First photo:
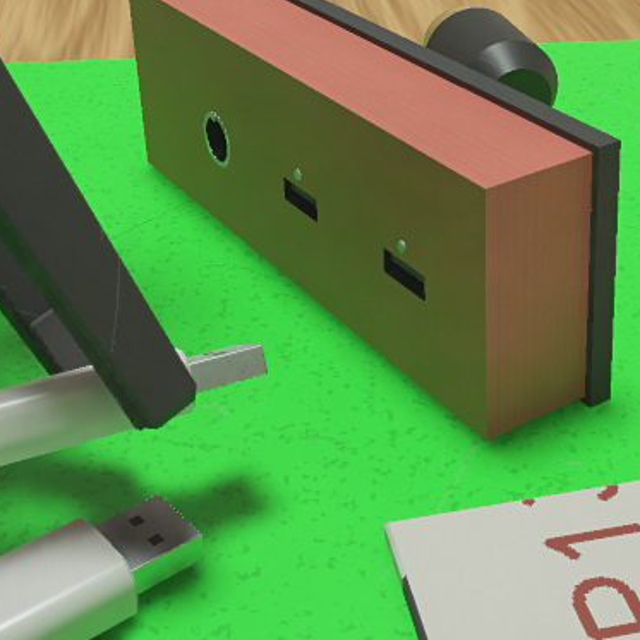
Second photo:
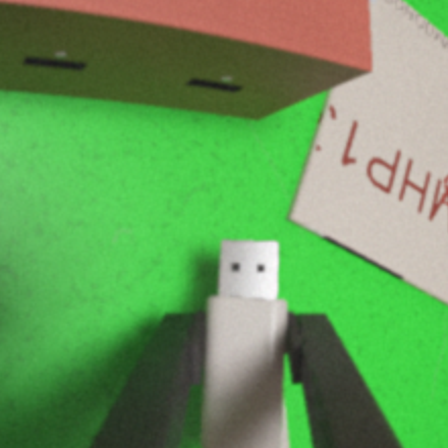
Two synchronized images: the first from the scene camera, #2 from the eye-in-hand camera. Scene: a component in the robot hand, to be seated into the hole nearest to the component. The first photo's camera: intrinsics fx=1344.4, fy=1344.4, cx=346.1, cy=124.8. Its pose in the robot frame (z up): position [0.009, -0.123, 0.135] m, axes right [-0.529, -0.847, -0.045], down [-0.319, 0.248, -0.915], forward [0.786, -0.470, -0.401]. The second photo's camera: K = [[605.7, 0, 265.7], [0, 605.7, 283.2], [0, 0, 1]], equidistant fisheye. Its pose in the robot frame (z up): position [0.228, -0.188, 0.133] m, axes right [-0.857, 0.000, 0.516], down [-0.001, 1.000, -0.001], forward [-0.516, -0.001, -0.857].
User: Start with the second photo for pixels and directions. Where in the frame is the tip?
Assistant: (249, 242)
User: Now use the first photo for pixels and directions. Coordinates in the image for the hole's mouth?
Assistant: (403, 274)
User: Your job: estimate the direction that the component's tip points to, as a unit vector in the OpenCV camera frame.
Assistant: [0.89, -0.17, 0.43]
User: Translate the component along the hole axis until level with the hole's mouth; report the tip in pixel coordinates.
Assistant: (432, 291)
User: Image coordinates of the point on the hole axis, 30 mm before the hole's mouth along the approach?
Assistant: (245, 331)
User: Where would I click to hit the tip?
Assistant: (251, 359)
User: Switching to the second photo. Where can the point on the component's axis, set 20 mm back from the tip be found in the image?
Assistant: (245, 337)
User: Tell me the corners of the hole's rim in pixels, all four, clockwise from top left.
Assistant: (183, 84), (193, 77), (245, 86), (235, 92)
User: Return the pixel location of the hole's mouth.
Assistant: (214, 85)
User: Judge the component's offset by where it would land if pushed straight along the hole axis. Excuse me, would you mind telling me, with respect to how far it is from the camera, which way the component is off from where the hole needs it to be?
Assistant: Too far from the camera
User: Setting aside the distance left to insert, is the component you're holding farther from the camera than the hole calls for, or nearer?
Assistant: Farther
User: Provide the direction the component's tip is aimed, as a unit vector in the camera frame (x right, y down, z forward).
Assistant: [0.04, -1.00, 0.09]
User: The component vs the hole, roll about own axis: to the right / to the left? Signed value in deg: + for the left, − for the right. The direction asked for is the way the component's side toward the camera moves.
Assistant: 29.1
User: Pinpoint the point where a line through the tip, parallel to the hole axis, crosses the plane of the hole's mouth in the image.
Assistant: (250, 90)
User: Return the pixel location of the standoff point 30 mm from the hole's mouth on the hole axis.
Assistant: (213, 224)
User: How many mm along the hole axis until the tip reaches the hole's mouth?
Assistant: 33.3 mm
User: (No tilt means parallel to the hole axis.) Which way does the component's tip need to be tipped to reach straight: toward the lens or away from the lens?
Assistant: Toward the lens, by 5.0°.
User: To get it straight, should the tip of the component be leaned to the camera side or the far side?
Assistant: Lean it 5.0° to the camera side.
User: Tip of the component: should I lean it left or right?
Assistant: Left.
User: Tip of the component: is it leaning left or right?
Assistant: Right.
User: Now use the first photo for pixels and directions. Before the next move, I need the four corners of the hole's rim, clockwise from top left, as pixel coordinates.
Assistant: (383, 247), (424, 276), (425, 302), (384, 271)
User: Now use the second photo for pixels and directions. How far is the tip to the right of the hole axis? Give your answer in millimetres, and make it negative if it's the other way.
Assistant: 7.6
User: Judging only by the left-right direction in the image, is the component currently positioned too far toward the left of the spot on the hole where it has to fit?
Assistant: No
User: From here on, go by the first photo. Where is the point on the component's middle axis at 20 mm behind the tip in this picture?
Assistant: (124, 393)
